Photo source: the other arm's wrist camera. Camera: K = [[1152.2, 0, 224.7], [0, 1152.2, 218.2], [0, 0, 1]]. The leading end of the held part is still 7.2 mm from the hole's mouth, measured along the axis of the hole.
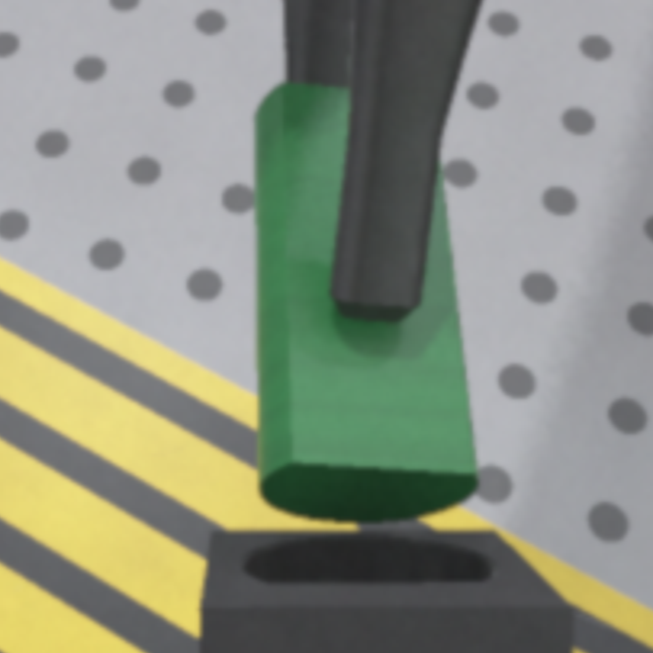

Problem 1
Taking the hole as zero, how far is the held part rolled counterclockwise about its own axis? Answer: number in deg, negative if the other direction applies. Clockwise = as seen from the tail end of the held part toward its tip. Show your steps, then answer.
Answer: Across its tip, its midline runs from [260, 483] to [472, 496]
Matched to the hole, that would run from [258, 490] to [477, 489]
So it's rolled about 10° counterclockwise
Answer: 10
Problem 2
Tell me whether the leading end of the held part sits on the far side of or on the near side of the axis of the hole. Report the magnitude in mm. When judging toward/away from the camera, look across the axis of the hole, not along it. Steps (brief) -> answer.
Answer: Tip at [367, 489], hole at [366, 562]
Gap along the axis ≈ 7.2 mm
Pushed straight in, it lands at [369, 567]
Its miss has a component of 4.7 px to the near side
Scale that way ≈ 2.5 px/mm
Offset = 4.7 / 2.5 = 1.9 mm
Answer: 1.9 mm to the near side
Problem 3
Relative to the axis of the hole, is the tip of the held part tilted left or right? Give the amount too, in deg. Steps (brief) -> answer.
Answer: Tip at [367, 489]
30 mm back along its center line: [350, 221]
If it were straight, that would be at [362, 172]
The difference has a component of 13.1 px left
At about 9.86 px/mm, that's 13.1 / 9.86 = 1.3 mm
Its tail end leans asin(1.3 / 30) = 2° that way, so its tip points right
Answer: 2° right
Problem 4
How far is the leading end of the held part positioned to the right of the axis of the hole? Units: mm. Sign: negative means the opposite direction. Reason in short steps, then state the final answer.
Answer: Tip at [367, 489], hole at [366, 562]
Gap along the axis ≈ 7.2 mm
Pushed straight in, it lands at [369, 567]
Its miss has a component of 2.4 px right
Scale that way ≈ 10.64 px/mm
Offset = 2.4 / 10.64 = 0.2 mm
Answer: 0.2
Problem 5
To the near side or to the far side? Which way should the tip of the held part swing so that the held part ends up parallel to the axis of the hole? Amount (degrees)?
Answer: 29° to the far side
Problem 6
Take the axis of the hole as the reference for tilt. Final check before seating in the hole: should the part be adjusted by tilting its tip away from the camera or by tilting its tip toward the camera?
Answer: It should be adjusted by tilting its tip 29° away from the camera.
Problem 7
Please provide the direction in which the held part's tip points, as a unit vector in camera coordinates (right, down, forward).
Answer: [0.00, 0.84, -0.54]
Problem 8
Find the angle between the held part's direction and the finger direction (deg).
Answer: 40
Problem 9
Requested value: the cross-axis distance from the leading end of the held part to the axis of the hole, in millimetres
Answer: 1.9
